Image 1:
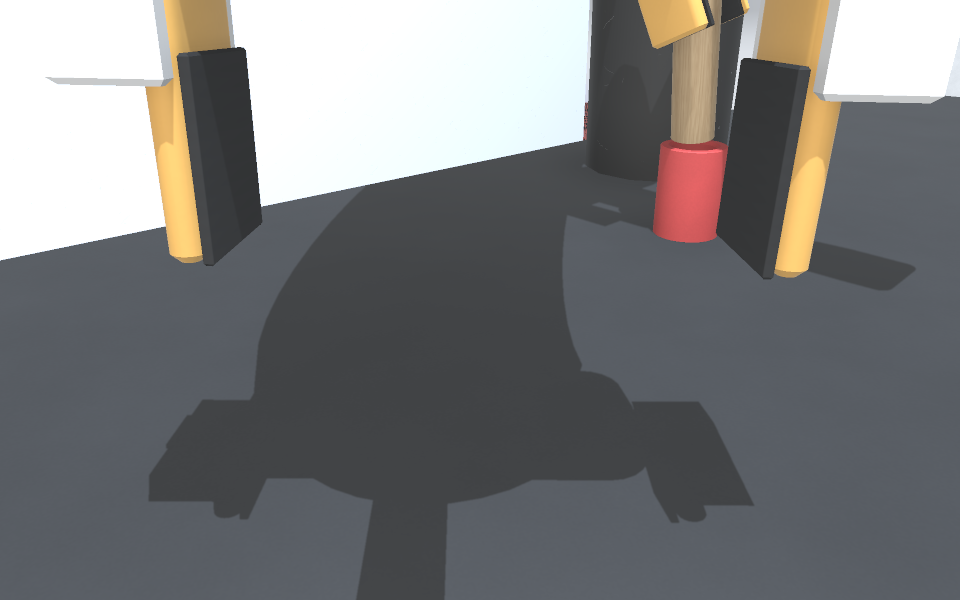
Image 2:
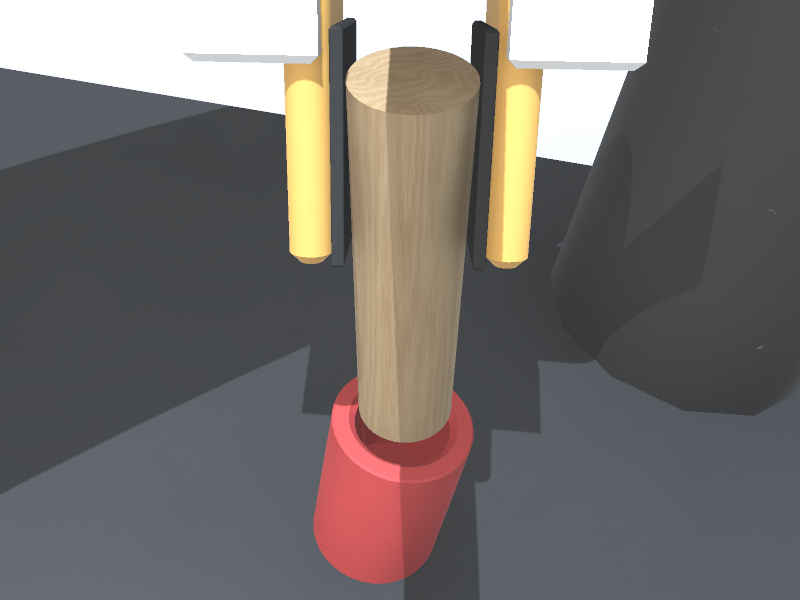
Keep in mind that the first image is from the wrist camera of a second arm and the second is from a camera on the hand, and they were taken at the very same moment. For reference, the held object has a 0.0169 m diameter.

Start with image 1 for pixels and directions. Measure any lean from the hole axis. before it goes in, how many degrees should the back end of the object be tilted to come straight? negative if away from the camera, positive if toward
-8.2°

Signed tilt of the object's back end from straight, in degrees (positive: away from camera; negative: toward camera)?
-8.2°

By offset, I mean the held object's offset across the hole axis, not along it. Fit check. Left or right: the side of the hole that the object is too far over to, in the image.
Left

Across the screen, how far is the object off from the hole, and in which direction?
1 mm to the left

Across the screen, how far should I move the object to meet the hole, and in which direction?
1 mm to the right

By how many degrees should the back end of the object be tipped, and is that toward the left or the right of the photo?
3.7°, toward the right.

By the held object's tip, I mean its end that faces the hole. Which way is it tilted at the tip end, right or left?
right

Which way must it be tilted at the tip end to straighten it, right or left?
left
